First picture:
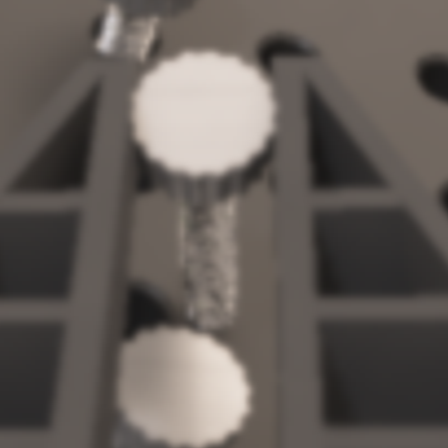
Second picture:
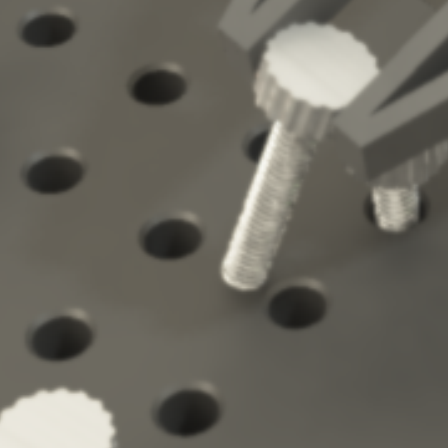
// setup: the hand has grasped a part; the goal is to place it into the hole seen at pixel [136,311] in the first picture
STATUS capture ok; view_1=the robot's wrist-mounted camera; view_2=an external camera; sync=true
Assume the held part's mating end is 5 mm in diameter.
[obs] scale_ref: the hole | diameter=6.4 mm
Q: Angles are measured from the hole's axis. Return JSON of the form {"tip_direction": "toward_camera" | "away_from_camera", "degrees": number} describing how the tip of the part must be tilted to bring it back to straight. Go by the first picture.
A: {"tip_direction": "toward_camera", "degrees": 14}
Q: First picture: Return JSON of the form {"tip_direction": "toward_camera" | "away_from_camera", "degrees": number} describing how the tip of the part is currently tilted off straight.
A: {"tip_direction": "away_from_camera", "degrees": 14}
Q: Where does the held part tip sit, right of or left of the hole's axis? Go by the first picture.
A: Right
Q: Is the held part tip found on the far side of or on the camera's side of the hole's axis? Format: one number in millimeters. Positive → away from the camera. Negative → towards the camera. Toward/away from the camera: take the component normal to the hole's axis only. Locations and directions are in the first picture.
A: 2.9
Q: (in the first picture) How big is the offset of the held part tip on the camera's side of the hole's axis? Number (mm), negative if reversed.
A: -2.9
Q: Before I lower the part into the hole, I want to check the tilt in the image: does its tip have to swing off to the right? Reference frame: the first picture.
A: No
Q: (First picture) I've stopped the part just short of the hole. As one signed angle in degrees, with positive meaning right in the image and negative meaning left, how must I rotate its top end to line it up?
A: 12°
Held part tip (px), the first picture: (212, 308)
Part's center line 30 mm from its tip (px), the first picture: (204, 137)
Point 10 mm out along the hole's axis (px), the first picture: (161, 244)
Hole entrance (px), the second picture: (297, 303)
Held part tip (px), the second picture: (243, 273)
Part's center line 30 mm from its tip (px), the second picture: (312, 91)
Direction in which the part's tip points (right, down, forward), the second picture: [-0.35, 0.69, 0.64]
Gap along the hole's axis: 0.9 mm
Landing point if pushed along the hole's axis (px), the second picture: (243, 278)
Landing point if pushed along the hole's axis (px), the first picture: (210, 314)
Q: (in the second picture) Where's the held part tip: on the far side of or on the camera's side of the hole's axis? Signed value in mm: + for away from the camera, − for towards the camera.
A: 4.6
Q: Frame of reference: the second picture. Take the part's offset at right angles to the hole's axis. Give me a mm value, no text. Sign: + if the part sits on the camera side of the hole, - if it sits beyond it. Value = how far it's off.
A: -4.6
